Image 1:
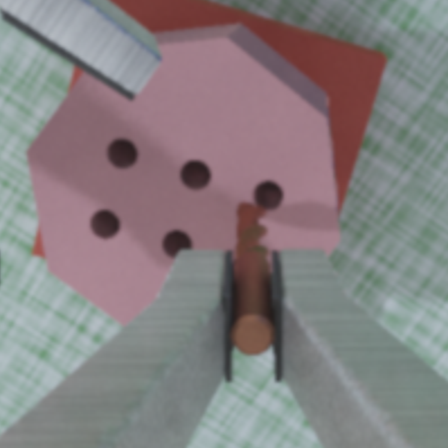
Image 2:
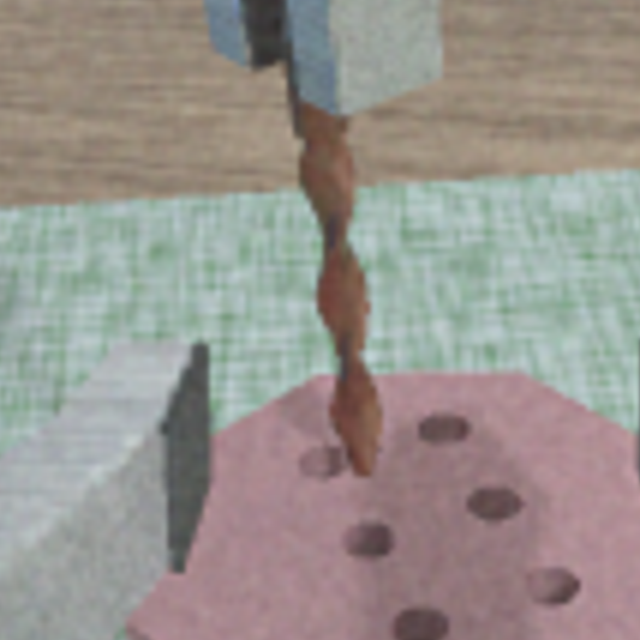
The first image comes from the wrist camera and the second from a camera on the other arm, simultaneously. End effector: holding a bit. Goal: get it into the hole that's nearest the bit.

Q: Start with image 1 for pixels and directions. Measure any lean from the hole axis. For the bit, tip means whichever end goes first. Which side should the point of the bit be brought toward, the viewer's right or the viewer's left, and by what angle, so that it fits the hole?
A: The viewer's right, 3.6°

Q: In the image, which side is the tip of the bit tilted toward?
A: Left

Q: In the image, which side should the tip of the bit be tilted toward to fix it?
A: Right

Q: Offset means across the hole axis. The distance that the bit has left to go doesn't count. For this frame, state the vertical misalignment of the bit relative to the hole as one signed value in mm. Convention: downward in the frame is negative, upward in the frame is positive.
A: -3.3 mm

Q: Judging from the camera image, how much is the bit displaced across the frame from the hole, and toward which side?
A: 3.8 mm toward the left

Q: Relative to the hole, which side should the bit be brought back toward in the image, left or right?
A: Right

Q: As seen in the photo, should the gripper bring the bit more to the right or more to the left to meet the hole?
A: It should bring it more to the right.
